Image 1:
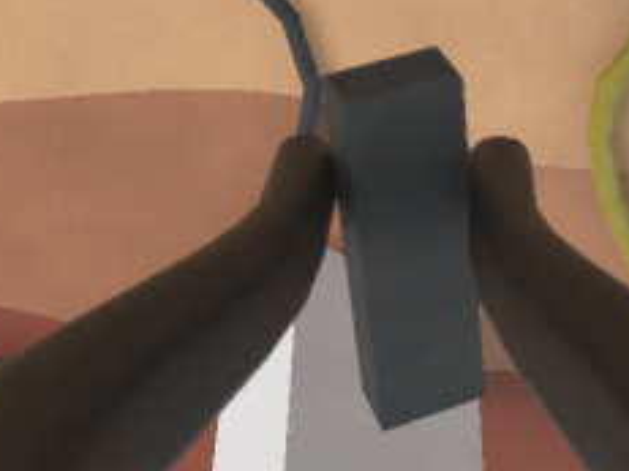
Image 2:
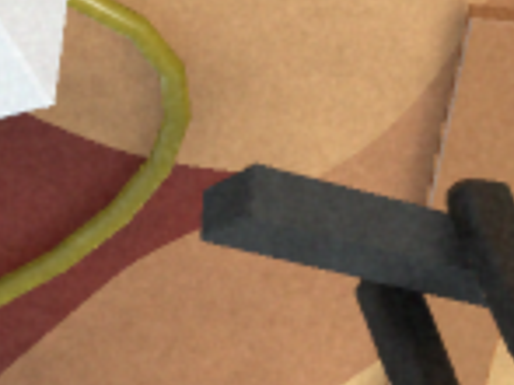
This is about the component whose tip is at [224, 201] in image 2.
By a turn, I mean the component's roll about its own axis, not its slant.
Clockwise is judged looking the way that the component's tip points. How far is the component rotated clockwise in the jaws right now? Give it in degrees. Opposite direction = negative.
-23

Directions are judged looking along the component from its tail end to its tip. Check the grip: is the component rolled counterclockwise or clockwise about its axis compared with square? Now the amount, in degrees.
23° counterclockwise

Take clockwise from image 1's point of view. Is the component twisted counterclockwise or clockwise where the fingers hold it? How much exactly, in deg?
23° counterclockwise

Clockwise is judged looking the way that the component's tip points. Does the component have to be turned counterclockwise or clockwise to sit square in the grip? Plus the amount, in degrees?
23° clockwise
